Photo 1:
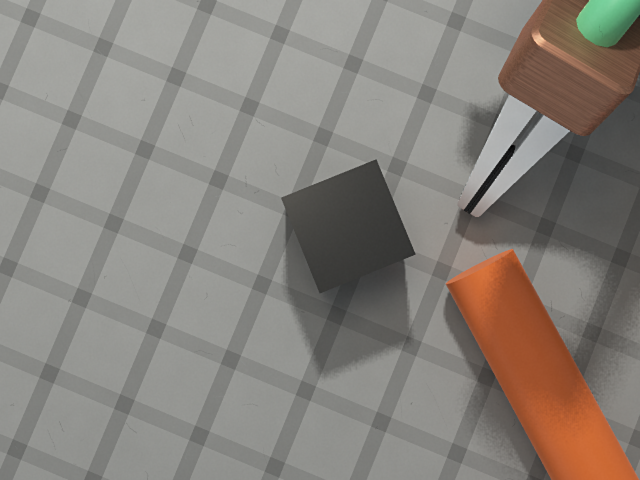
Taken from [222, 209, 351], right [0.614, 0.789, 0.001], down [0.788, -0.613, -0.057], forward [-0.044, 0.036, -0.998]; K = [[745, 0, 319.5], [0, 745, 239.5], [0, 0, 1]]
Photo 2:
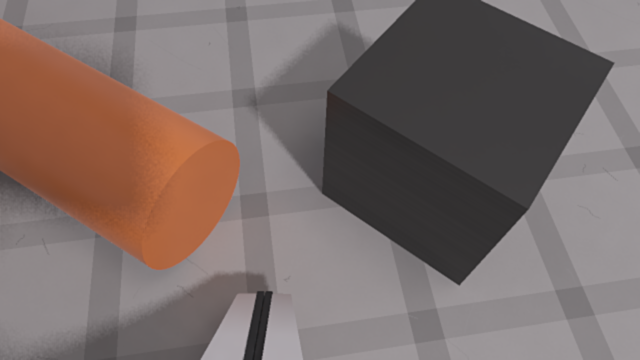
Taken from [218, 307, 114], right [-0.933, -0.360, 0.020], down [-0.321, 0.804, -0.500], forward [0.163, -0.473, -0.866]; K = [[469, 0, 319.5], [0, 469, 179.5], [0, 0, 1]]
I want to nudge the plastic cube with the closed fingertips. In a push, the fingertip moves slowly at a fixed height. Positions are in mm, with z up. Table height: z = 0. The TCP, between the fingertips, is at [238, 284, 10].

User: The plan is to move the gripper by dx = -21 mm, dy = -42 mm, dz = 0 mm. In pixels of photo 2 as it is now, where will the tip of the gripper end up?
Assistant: [407, 185]

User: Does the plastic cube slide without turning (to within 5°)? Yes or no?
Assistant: Yes
